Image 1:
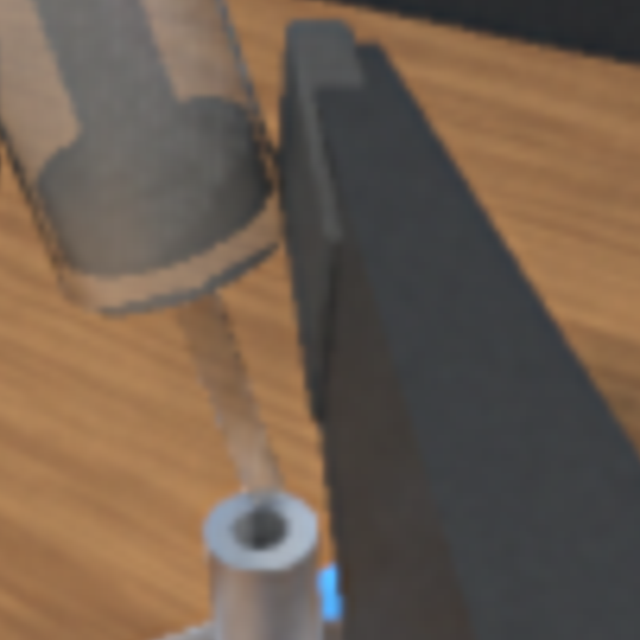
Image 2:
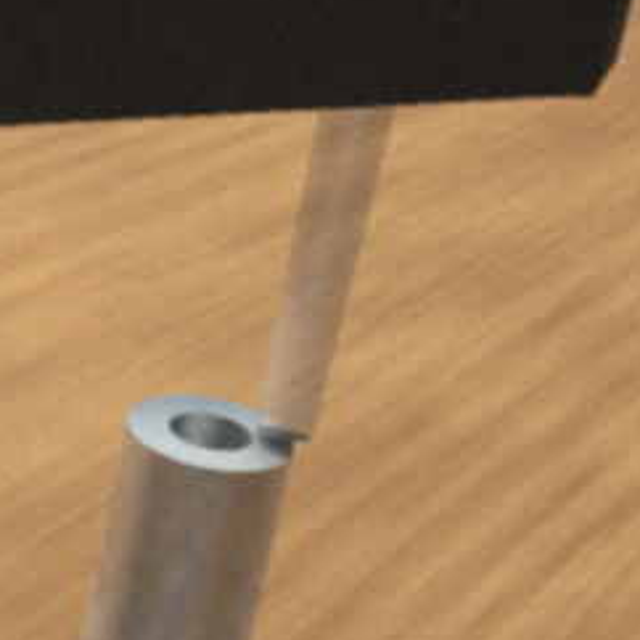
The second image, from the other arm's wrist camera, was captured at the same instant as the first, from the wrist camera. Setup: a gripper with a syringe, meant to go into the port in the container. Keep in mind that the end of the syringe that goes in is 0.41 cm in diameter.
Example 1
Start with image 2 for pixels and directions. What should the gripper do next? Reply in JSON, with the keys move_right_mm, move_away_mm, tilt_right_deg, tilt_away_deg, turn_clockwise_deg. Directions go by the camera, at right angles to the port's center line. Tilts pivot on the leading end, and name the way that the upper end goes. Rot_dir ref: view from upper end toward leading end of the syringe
{"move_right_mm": -3.9, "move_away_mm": -0.5, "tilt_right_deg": -1, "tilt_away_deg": -15, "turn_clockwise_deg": 0}
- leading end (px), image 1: (265, 491)
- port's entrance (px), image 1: (260, 529)
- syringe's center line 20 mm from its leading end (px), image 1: (191, 286)
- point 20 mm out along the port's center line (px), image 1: (245, 322)
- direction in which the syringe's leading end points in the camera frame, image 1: [0.32, 0.90, 0.31]
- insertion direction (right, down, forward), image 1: [0.09, 0.91, 0.41]
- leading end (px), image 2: (283, 433)
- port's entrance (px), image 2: (210, 431)
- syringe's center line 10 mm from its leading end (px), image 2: (323, 257)
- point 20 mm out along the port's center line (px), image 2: (283, 87)
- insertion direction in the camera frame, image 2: [-0.21, 0.93, 0.29]
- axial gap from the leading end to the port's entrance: 1 mm
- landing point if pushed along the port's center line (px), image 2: (281, 443)
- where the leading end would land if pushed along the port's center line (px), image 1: (266, 496)
